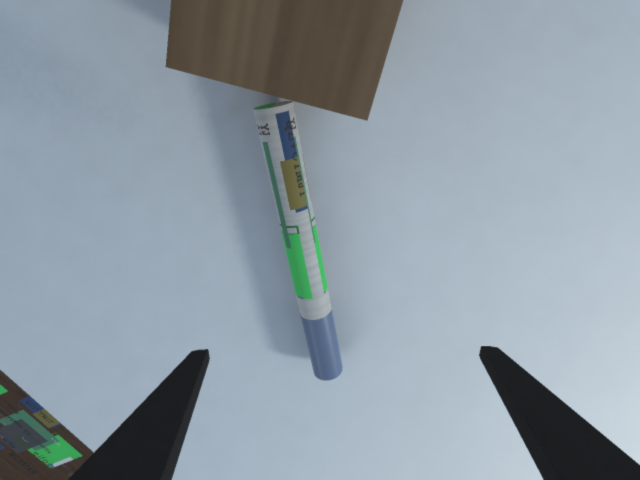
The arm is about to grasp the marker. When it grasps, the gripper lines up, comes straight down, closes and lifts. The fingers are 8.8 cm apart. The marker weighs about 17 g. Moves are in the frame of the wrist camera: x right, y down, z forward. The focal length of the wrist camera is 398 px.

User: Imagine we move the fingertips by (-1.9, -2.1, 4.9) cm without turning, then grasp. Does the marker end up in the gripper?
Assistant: No

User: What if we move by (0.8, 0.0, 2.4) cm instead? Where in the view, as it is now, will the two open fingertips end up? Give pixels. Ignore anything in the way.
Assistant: (248, 336) and (476, 333)

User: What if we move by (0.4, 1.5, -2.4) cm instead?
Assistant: (199, 438) and (532, 433)
